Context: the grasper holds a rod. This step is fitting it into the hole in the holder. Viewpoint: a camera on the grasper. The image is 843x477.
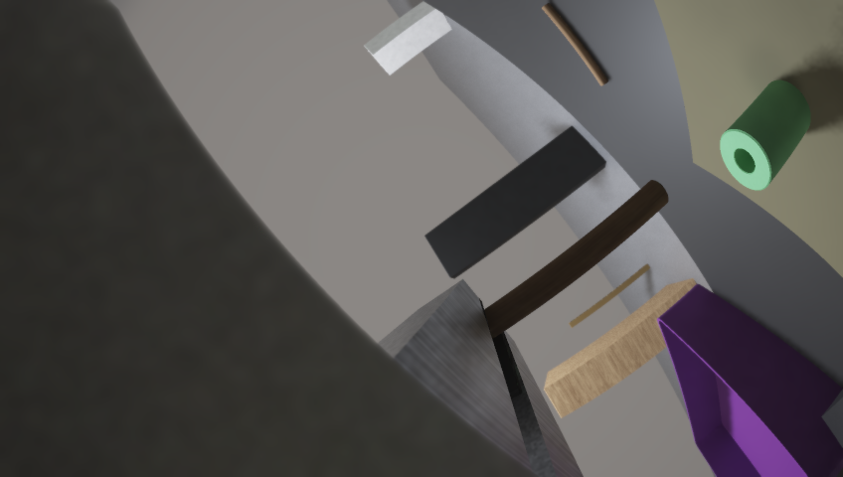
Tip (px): (659, 191)
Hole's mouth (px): (744, 161)
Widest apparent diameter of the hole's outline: 28 px
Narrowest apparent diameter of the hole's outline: 16 px
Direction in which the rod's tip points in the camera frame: [0.78, -0.59, -0.19]
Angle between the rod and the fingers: 88.1 degrees
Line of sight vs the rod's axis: 62.5 degrees
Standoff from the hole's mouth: 0.0259 m
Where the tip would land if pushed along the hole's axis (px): (717, 136)
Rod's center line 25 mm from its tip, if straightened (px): (582, 254)
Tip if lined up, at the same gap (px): (686, 220)
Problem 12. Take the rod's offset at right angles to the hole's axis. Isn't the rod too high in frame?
Yes
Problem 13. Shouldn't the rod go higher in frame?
No
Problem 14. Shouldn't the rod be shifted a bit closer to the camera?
Yes
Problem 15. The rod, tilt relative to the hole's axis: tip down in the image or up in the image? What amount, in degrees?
1.0 degrees up
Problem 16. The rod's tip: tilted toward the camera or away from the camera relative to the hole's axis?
Away
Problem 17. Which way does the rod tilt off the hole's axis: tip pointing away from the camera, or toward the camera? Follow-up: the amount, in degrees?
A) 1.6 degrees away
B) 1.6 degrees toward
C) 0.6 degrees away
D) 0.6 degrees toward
A
